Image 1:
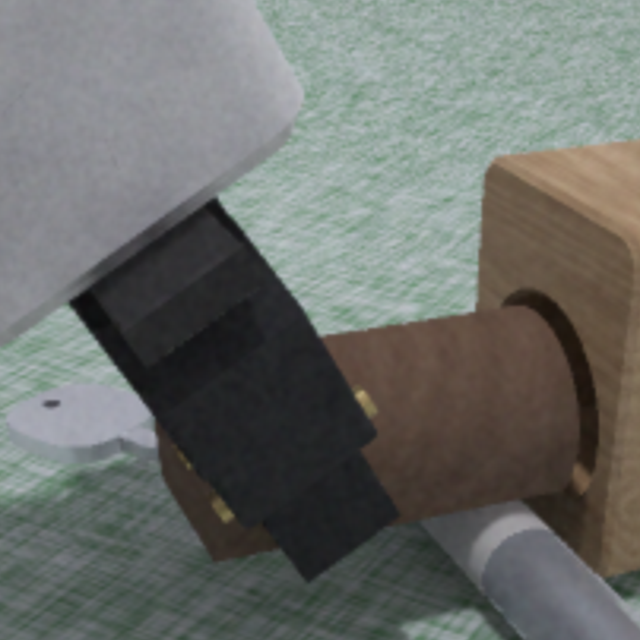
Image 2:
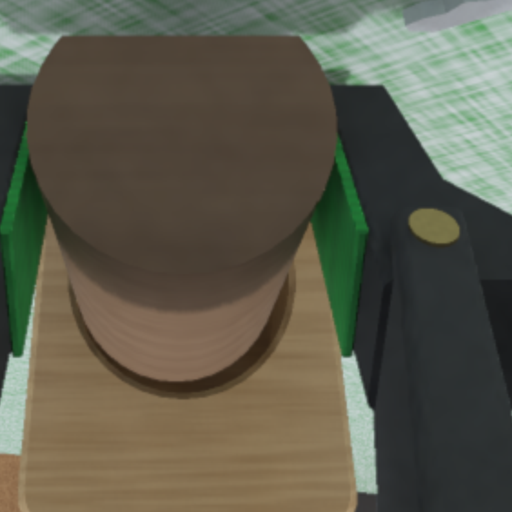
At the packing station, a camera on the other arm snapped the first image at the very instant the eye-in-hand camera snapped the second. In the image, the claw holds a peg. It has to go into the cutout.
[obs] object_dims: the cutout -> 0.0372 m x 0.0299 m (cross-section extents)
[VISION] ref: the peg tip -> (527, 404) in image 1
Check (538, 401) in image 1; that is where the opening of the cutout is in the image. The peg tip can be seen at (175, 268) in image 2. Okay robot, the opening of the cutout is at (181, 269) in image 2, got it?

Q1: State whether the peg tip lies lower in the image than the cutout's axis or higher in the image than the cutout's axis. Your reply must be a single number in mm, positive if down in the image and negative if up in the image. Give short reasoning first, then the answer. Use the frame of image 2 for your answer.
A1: Tip at (175, 268), cutout at (181, 269)
Gap along the axis ≈ 2.8 mm
Pushed straight in, it lands at (175, 272)
Its miss has a component of 2.9 px down in the image
Scale that way ≈ 6.08 px/mm
Offset = 2.9 / 6.08 = 0.5 mm
=> 0.5

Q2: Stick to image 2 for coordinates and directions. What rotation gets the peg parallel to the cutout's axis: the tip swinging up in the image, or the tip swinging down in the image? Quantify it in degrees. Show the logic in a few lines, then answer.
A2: Tip at (175, 268)
50 mm back along its center line: (179, 152)
If it were straight, that would be at (179, 152)
The difference has a component of 0.0 px down in the image
At about 7.93 px/mm, that's 0.0 / 7.93 = 0.0 mm
Its tail end leans asin(0.0 / 50) = 0° that way
=> 0 degrees
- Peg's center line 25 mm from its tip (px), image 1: (394, 428)
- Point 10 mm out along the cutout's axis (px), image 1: (486, 410)
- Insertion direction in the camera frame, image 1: [0.92, -0.19, 0.33]
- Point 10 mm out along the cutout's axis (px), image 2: (182, 252)
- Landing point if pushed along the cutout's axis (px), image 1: (541, 401)
